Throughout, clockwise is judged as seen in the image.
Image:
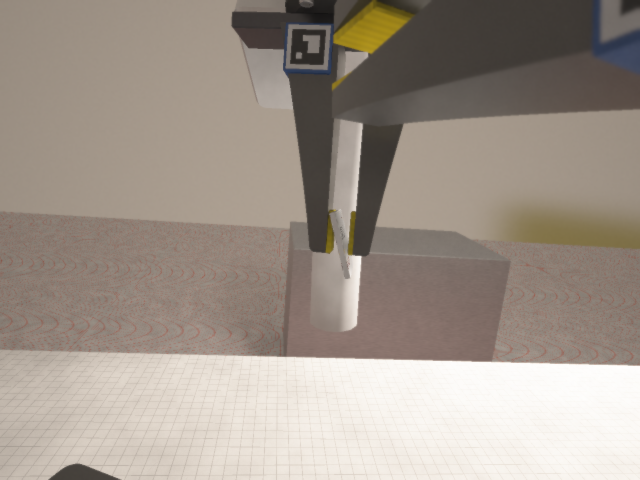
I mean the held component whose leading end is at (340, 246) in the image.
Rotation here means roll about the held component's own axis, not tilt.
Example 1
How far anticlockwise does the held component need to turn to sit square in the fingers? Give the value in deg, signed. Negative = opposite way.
-17

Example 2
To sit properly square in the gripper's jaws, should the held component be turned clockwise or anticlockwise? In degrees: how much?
Clockwise, 17°

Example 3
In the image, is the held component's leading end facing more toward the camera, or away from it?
Toward
